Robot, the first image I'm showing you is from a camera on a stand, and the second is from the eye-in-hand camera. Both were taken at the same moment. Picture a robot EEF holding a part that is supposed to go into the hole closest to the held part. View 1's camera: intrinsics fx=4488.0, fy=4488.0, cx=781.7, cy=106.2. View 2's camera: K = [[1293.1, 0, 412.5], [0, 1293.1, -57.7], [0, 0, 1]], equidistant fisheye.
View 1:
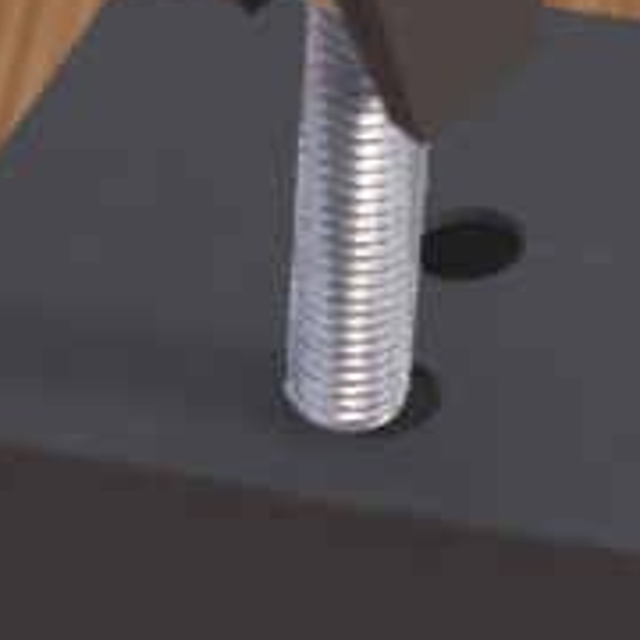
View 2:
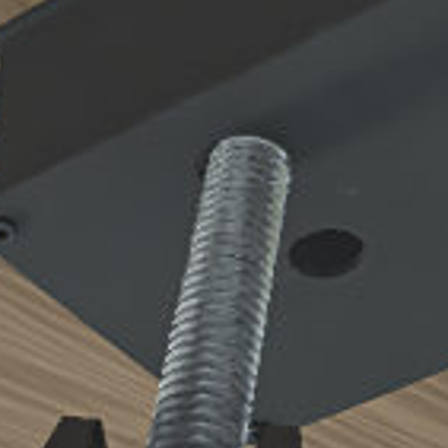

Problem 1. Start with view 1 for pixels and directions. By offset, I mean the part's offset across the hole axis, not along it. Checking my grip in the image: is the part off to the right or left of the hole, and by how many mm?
Left, 3 mm
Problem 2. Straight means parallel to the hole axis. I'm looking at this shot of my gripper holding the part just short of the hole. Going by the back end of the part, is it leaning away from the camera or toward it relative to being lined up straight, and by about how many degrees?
Toward the camera, 9°
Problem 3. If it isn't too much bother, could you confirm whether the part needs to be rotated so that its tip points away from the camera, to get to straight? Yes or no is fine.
No
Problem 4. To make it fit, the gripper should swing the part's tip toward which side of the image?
Right
